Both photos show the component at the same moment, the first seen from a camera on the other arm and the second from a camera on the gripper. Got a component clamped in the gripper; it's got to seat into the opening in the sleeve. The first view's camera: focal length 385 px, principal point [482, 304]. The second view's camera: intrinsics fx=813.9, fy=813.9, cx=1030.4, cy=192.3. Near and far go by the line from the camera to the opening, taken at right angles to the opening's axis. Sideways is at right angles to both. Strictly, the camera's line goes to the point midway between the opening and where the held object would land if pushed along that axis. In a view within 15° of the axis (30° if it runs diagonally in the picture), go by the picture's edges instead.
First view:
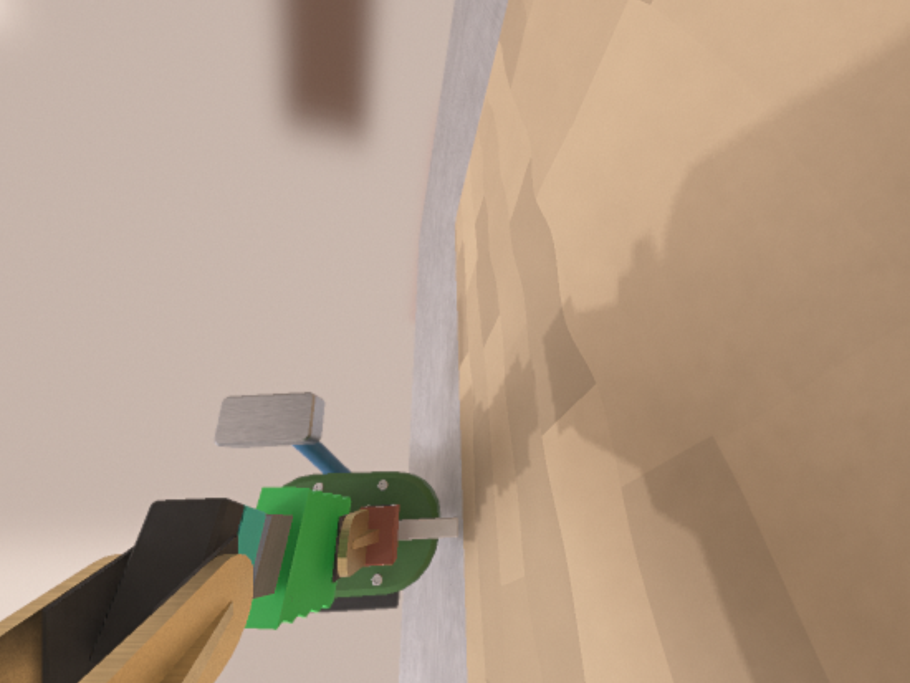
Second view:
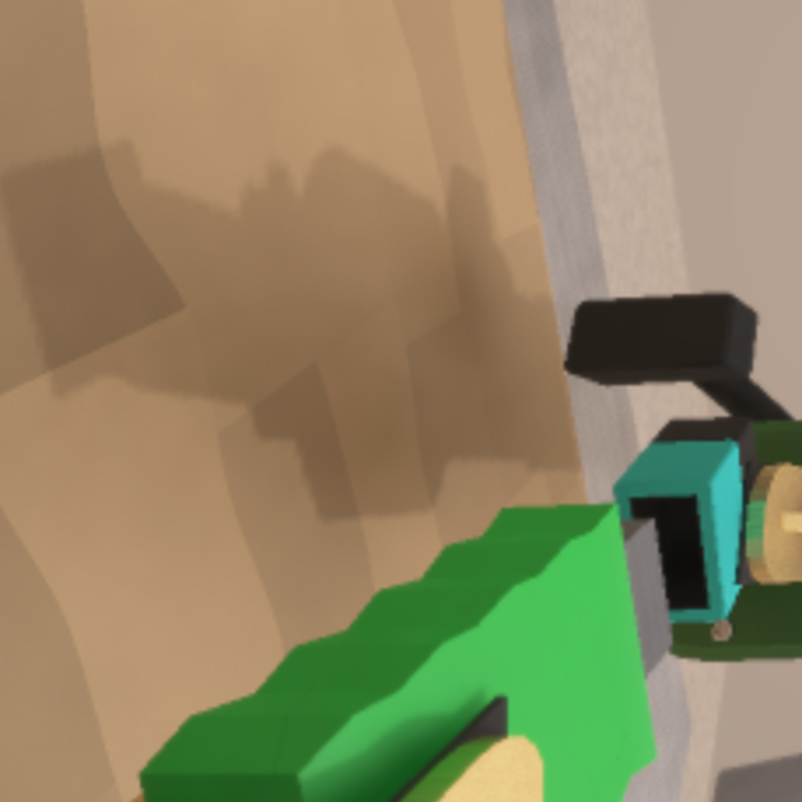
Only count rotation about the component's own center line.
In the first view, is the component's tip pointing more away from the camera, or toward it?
toward

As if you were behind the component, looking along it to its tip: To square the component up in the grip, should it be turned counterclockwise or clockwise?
clockwise

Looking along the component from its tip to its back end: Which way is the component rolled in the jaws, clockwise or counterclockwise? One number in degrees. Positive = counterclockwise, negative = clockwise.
-4.1
